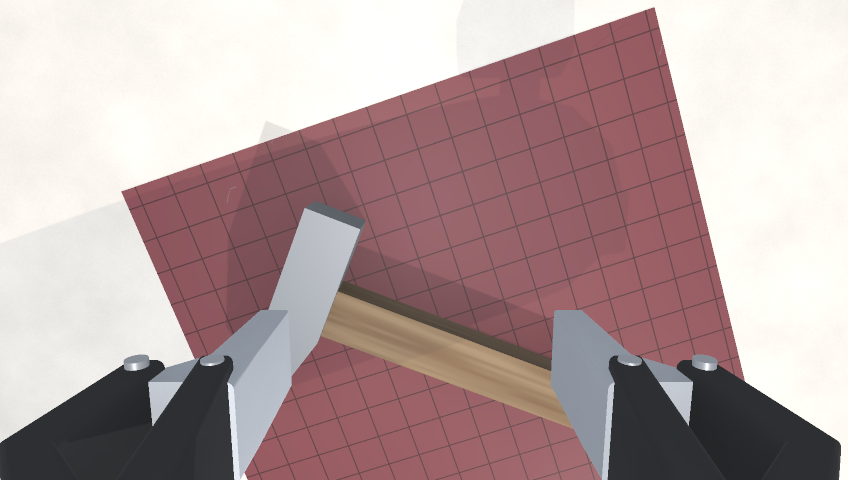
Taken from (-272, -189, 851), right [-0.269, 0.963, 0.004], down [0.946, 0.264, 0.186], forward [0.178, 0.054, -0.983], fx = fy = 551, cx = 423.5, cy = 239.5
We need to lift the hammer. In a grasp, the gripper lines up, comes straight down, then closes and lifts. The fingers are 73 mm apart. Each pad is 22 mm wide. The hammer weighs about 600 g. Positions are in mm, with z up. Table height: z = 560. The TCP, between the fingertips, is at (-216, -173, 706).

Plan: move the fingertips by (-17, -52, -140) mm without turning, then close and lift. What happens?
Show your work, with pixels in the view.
Open fingertips: (262, 191) and (403, 191)
Their height above the table: 7 mm
Way in: clear.
The fingers overlap it by 22 mm from their tips.
They meet a corner or a slope.
That's too steep for friction to hold.
Answer: It slips out as the fingers close.
